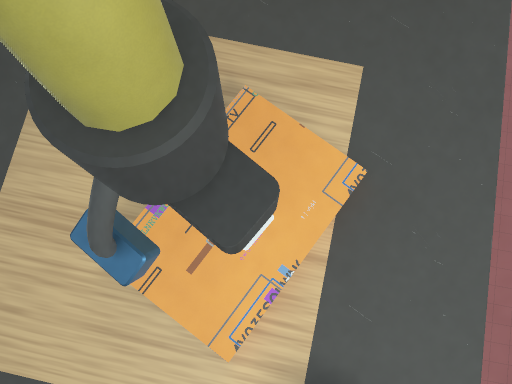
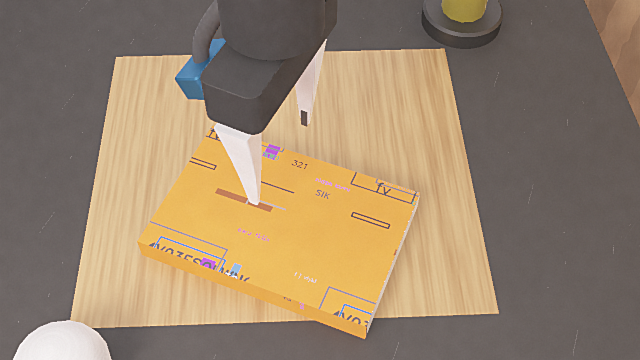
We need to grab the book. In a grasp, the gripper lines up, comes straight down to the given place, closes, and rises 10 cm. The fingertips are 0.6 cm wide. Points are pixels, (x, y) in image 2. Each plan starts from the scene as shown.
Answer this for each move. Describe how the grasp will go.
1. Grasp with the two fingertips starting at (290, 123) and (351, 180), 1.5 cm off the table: A finger hits the book on the way in.
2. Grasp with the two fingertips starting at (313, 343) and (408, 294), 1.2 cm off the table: It slips out as the fingers close.
